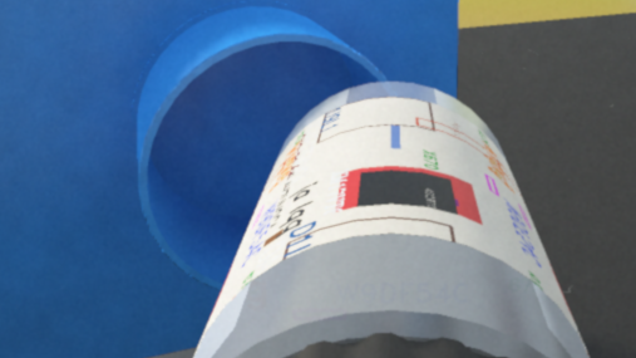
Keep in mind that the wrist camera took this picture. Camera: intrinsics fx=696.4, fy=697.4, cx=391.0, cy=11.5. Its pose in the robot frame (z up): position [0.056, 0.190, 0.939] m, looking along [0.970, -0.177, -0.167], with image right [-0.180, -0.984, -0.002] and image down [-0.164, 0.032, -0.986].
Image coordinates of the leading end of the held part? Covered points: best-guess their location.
(391, 194)

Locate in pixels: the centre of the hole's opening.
(283, 168)

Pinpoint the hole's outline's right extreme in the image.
(404, 152)

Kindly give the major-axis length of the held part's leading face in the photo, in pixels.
223 px

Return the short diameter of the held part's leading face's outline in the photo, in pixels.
208 px

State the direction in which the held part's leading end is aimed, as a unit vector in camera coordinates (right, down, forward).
[0.00, -0.18, 0.98]

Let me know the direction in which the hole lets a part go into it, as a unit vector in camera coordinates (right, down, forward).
[-0.34, -0.16, 0.93]

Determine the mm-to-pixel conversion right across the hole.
3.5

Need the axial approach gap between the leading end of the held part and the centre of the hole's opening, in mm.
19.4 mm

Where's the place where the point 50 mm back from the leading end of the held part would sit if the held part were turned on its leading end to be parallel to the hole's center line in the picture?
(473, 289)

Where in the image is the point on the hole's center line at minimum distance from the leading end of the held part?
(298, 195)

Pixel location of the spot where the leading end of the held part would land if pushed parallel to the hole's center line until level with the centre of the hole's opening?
(369, 168)

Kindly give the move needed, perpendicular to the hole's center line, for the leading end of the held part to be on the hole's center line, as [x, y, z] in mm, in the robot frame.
[-4.4, 25.7, 3.9]

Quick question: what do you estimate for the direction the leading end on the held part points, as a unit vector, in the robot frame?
[0.98, -0.18, 0.01]

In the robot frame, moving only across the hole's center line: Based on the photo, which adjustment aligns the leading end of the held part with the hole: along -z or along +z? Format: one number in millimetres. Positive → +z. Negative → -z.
3.9

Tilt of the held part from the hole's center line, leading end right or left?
right

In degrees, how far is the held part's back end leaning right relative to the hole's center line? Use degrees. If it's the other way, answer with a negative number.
-20.1

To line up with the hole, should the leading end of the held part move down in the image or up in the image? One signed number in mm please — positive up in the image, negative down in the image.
3.9

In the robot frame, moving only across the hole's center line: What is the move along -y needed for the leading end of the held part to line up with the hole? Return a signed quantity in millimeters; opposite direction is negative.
-25.7
